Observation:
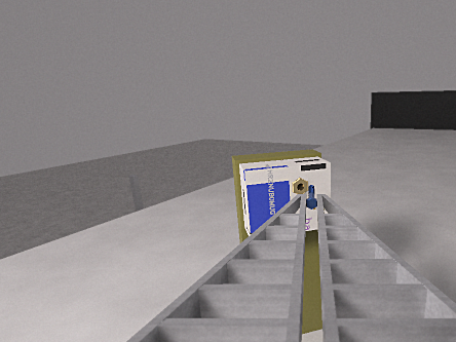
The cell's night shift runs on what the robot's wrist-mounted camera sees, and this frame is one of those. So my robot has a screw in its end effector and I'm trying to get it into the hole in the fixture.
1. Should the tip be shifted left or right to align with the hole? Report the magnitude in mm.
2.4 mm left
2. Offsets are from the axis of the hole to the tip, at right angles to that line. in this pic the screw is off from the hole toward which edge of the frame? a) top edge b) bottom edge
a
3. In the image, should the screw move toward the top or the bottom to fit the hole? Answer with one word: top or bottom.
bottom
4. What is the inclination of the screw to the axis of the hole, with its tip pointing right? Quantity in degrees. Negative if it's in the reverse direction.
19
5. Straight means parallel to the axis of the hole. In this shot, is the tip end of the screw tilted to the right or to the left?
It's tilted to the right.
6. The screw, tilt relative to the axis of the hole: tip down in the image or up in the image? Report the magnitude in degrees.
1° up
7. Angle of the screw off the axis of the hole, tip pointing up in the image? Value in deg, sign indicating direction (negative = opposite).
1
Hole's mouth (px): (300, 187)
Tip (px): (311, 187)
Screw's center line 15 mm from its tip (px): (311, 196)
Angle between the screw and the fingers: 0°
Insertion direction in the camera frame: [-0.32, -0.27, 0.91]
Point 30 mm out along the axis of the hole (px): (321, 203)
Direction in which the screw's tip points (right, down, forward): [0.01, -0.30, 0.95]
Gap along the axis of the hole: 10.3 mm
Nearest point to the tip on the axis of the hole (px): (306, 192)
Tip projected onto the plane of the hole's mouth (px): (304, 182)
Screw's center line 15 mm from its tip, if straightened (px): (322, 195)
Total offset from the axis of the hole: 3.3 mm
